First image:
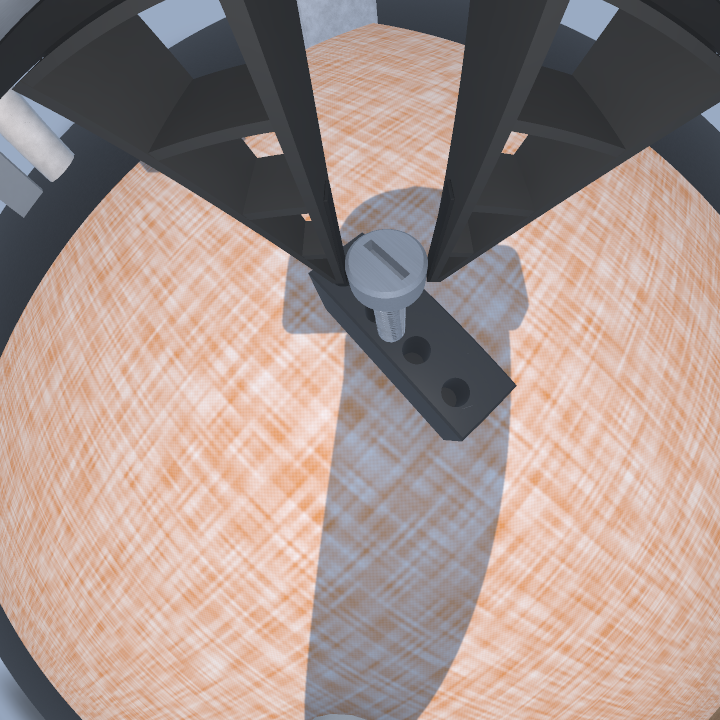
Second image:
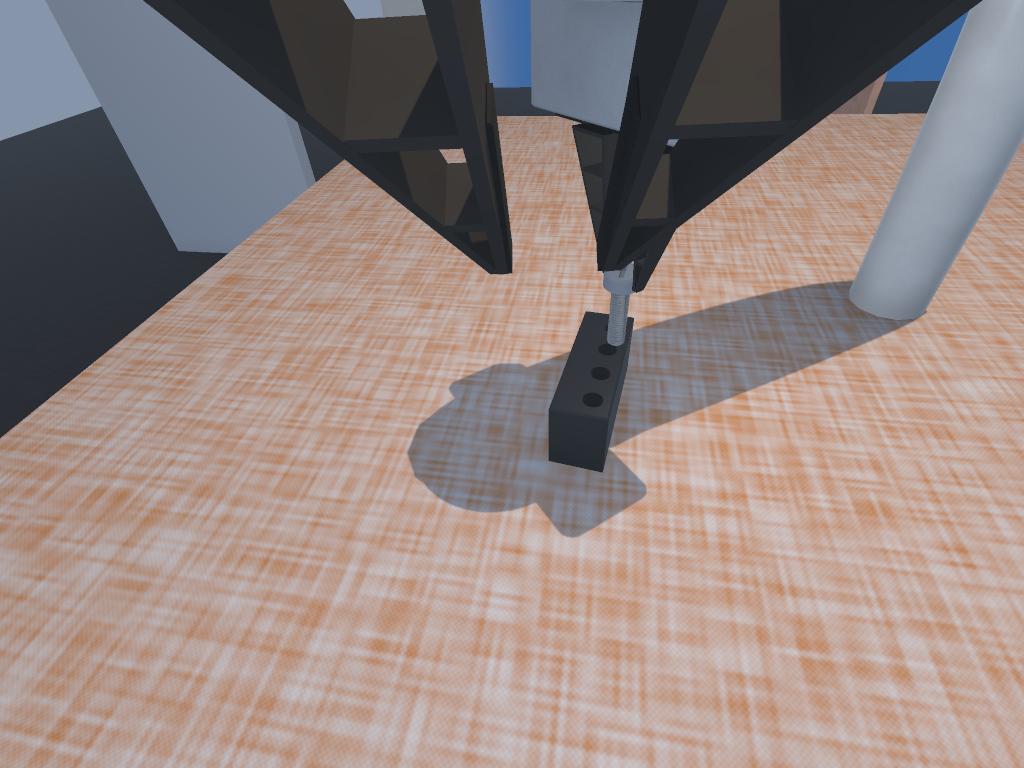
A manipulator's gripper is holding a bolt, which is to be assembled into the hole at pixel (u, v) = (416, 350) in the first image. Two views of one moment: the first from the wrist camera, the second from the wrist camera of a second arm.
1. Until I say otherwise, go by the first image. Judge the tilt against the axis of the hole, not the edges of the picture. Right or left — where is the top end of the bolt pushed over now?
It is pushed over to the left.
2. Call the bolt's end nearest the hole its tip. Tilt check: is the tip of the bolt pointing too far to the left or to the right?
right
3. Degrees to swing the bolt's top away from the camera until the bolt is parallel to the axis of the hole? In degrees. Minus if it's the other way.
-1
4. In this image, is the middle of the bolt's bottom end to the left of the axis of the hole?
yes
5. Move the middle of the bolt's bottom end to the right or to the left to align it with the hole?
right
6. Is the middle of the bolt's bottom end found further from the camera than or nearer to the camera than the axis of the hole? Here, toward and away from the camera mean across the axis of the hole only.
further
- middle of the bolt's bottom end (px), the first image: x=391, y=329
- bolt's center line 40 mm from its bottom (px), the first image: x=386, y=271
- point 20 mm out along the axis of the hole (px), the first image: x=421, y=334
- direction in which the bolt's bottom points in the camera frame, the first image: [0.12, 0.28, 0.95]
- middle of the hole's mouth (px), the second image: x=607, y=349
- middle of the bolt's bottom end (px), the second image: x=615, y=340
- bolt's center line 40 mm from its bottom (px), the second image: x=622, y=280
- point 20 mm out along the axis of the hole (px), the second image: x=610, y=322
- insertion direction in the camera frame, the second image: [0.05, 0.74, 0.67]
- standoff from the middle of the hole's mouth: 14.5 mm
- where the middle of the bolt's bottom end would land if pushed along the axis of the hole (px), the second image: x=613, y=360
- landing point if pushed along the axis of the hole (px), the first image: x=391, y=341
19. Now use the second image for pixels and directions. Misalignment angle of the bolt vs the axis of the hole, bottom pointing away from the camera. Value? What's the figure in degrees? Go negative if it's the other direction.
2
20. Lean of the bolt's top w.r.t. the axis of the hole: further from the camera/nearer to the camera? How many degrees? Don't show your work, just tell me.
nearer, 2 degrees
